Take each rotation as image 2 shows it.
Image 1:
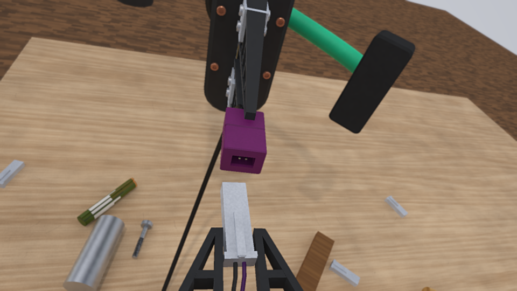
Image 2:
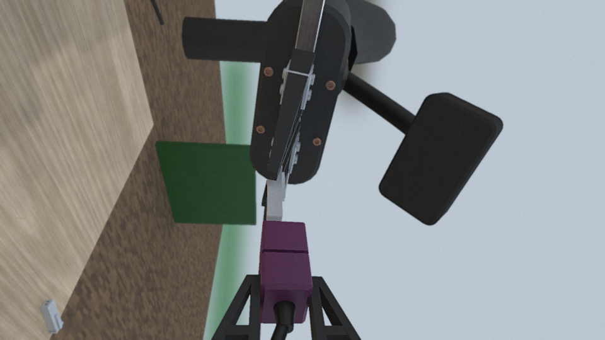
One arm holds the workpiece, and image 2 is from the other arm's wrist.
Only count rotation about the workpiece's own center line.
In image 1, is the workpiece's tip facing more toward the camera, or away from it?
away
